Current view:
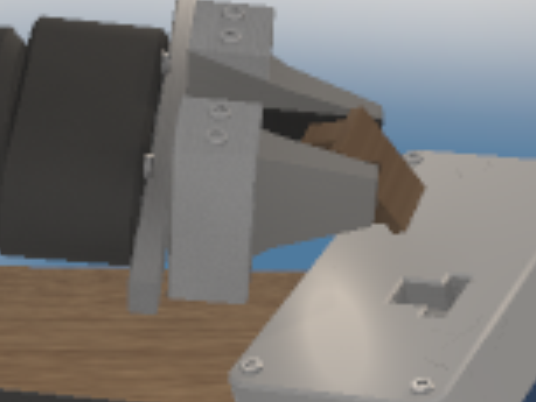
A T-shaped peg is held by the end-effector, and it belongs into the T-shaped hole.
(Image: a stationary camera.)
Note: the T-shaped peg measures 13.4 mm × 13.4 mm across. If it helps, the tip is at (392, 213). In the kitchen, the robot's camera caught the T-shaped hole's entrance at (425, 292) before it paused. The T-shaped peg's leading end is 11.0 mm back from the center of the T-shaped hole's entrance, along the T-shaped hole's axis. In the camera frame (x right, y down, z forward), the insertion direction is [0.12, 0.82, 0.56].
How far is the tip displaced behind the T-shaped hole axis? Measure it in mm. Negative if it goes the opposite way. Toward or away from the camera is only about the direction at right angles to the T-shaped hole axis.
+18.0
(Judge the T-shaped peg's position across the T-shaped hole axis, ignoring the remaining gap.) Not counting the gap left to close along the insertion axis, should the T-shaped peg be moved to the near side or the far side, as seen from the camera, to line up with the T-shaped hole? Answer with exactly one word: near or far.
near
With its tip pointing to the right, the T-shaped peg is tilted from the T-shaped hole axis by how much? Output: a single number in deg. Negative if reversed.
+19.8
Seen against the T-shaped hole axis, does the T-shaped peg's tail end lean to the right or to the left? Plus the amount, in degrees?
left, 19.8°
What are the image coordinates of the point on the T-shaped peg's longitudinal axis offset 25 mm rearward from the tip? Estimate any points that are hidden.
(334, 139)
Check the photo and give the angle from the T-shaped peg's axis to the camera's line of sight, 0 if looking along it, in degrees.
55.0°
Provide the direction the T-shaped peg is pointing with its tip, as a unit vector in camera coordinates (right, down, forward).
[0.41, 0.64, 0.65]
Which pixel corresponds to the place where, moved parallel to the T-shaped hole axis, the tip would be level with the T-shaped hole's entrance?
(402, 253)
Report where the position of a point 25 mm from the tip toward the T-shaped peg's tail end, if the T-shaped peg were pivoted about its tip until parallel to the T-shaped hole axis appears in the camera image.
(369, 119)
